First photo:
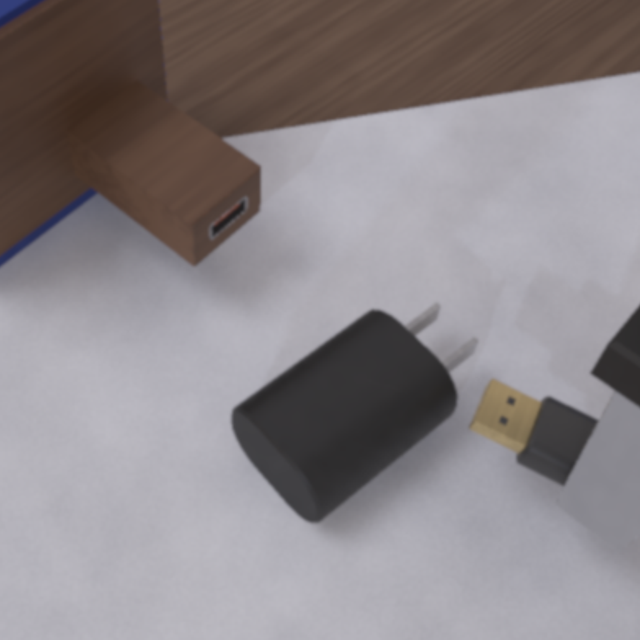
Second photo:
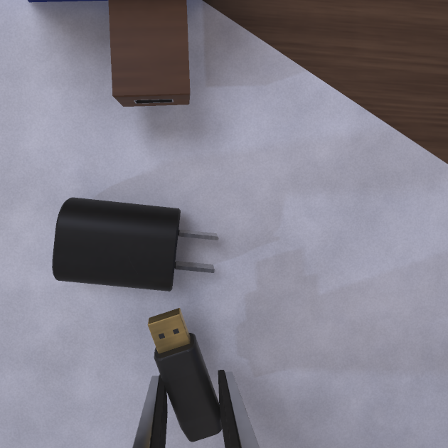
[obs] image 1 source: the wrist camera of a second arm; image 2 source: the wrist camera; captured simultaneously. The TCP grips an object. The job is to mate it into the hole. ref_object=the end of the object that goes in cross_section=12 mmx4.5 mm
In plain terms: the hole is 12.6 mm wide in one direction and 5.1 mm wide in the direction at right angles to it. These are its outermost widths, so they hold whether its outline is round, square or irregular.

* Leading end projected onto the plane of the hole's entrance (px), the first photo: (229, 219)
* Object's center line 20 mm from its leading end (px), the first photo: (565, 445)
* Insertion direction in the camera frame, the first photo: [-0.74, -0.56, 0.38]
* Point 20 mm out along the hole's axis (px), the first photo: (288, 262)
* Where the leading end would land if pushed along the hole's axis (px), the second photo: (155, 101)
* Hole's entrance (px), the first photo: (228, 217)
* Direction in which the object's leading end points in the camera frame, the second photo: [-0.31, -0.94, -0.15]
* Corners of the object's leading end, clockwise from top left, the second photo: (148, 317), (179, 307), (180, 314), (147, 324)
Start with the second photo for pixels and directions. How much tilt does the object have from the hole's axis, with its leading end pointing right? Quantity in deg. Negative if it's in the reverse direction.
-16
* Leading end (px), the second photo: (163, 315)
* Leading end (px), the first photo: (480, 402)
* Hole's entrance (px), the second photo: (154, 101)
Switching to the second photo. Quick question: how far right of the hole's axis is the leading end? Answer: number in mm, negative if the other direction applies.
0.4
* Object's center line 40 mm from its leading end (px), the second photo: (198, 409)
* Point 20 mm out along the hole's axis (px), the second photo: (156, 158)
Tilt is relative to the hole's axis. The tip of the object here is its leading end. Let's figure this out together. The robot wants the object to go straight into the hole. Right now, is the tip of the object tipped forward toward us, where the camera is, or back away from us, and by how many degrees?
Forward toward us, 6 degrees.
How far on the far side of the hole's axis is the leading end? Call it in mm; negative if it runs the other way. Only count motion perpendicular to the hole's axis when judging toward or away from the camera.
0.8
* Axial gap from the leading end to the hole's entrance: 75.7 mm
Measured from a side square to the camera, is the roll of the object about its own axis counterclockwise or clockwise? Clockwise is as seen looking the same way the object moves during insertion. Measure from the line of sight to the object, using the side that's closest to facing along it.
Counterclockwise
